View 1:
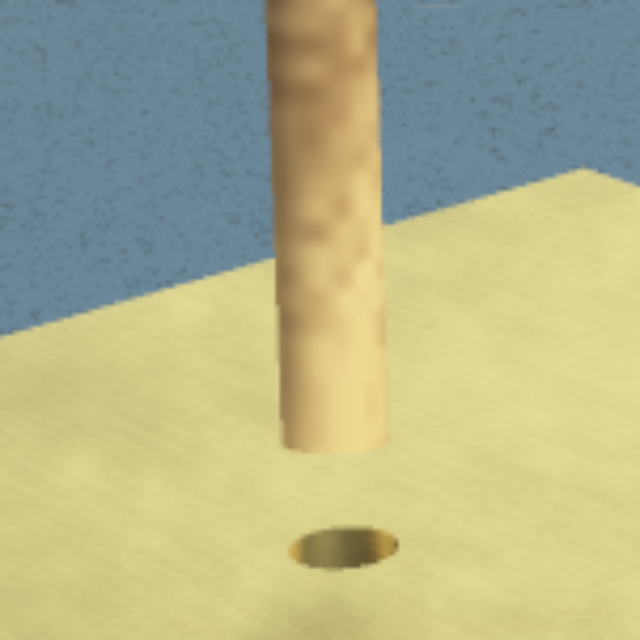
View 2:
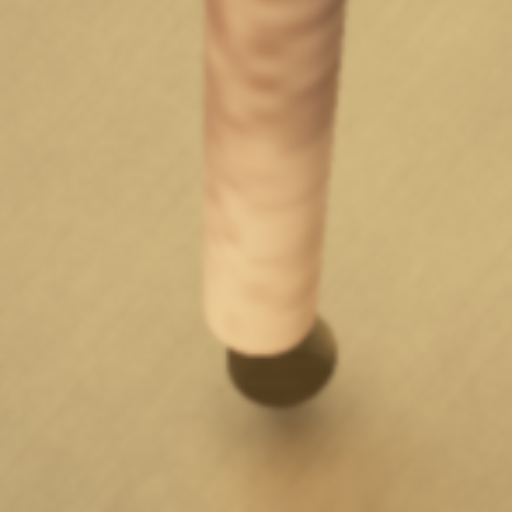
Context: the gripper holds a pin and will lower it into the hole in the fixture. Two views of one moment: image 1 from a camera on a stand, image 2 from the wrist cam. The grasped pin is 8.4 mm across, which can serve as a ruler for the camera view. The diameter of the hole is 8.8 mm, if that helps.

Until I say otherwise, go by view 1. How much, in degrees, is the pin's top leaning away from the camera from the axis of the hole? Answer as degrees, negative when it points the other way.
+7.5
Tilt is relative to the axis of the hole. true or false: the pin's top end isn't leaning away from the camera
false
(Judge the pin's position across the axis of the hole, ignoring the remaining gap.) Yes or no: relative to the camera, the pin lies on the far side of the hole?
No
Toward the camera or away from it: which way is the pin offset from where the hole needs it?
Toward
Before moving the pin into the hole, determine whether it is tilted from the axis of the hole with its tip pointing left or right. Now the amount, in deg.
2.3° left
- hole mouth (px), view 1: [343, 547]
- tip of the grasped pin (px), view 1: [335, 441]
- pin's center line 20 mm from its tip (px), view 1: [326, 185]
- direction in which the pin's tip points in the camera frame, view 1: [0.04, 0.94, 0.33]
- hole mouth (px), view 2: [281, 356]
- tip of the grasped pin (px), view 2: [260, 302]
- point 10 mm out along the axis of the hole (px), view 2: [267, 294]
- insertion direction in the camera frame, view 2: [0.15, 0.26, 0.95]
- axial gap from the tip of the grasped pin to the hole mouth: 9.1 mm
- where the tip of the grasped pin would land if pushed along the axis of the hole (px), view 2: [274, 358]
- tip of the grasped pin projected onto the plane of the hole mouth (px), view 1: [343, 550]
